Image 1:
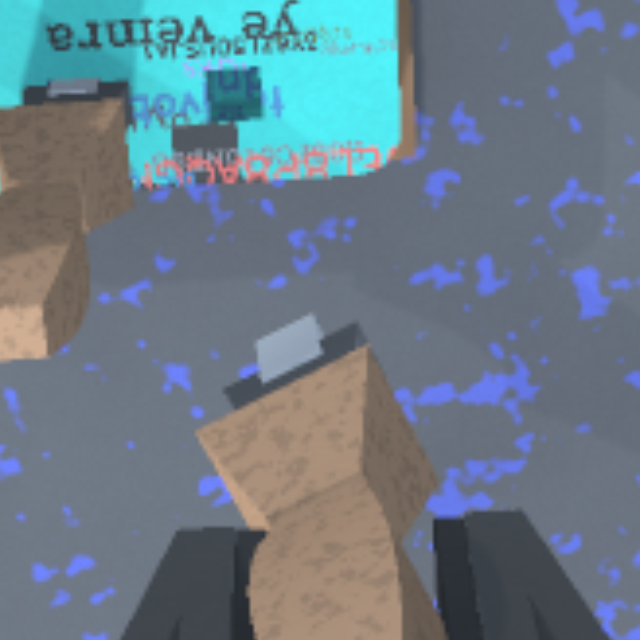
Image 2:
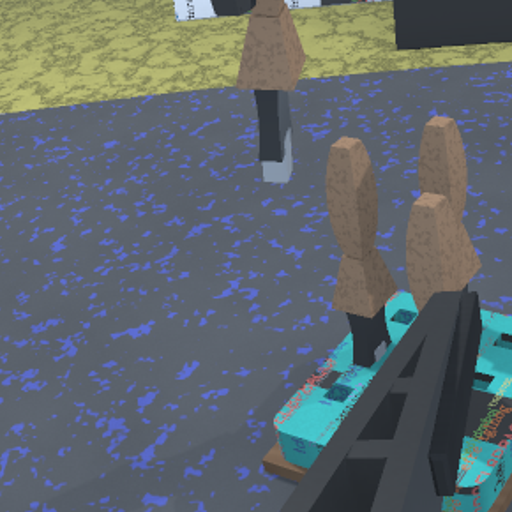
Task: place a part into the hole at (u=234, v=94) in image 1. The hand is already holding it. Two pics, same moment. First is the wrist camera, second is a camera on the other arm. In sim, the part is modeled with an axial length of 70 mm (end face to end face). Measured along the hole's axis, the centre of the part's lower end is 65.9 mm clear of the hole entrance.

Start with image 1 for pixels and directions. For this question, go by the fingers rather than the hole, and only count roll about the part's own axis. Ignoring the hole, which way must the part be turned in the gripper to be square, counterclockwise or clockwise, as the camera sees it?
It must be turned clockwise in the gripper.

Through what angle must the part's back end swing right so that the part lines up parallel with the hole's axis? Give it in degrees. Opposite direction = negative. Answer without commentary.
-3

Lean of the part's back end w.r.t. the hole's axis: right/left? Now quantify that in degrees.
right, 3 degrees

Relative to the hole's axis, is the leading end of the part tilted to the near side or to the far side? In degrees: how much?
far side, 8 degrees

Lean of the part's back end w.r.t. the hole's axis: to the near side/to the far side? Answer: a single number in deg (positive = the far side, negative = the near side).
-8

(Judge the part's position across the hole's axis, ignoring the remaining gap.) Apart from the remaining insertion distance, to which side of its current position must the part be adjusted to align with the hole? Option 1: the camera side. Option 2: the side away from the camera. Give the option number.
1

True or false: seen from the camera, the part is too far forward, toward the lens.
False

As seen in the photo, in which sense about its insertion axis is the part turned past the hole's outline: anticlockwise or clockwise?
anticlockwise

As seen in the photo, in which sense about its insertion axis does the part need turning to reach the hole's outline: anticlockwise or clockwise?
clockwise
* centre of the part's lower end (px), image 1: (297,353)
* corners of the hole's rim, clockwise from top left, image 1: (205,70), (259,66), (263,118), (209,122)
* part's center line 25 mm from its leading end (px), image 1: (317,454)
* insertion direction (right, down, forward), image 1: [0.01, -0.46, 0.89]
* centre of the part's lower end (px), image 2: (278,175)
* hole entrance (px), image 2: (338,392)
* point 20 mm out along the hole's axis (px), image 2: (328,330)
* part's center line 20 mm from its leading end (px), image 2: (272,96)
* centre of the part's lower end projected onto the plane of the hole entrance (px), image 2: (318,406)
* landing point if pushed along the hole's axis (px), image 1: (293,108)

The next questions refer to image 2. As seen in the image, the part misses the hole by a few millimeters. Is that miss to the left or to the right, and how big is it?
To the left, 5.8 mm

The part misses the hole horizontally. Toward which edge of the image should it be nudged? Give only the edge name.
right
